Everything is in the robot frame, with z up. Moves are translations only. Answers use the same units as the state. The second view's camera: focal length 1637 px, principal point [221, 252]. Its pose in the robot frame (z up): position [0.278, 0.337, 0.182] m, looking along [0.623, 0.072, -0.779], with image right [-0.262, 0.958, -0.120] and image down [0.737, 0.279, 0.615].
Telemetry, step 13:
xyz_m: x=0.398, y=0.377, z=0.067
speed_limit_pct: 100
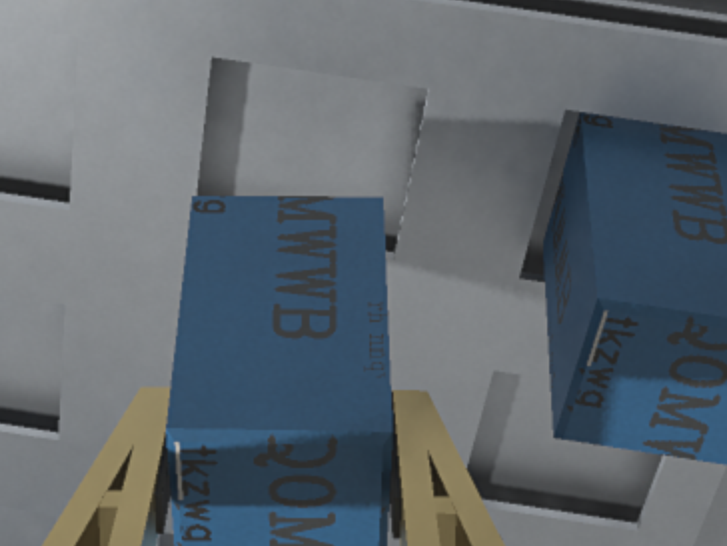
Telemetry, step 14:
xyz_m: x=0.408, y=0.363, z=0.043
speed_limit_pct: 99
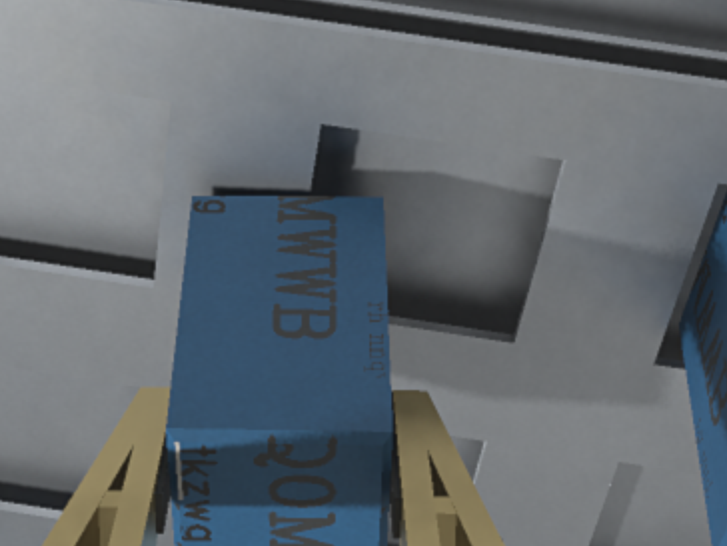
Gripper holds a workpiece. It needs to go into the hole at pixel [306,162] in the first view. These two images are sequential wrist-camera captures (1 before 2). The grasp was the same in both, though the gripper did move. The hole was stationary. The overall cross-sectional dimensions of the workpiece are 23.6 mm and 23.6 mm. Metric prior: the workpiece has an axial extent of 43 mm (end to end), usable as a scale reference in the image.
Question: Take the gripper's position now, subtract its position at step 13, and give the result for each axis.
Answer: x=0.010, y=-0.014, z=-0.024
